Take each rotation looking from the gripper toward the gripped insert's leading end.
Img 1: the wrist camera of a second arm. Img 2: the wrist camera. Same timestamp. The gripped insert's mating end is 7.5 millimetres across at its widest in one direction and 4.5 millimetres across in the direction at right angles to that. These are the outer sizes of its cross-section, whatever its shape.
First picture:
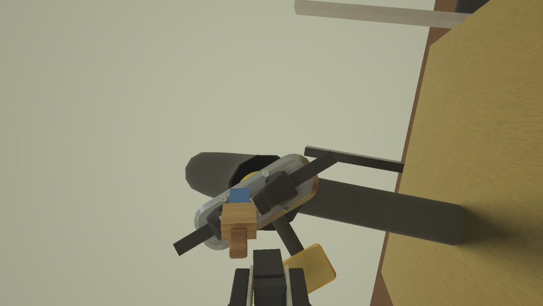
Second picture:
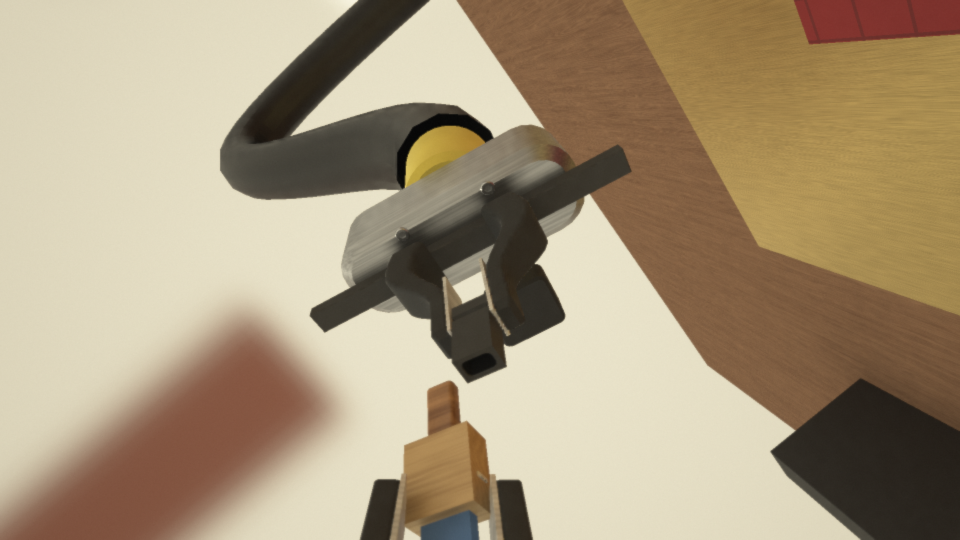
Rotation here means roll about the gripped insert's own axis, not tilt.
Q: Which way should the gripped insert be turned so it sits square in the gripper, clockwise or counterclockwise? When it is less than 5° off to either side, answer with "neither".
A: Clockwise

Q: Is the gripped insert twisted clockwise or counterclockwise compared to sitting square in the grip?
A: Counterclockwise
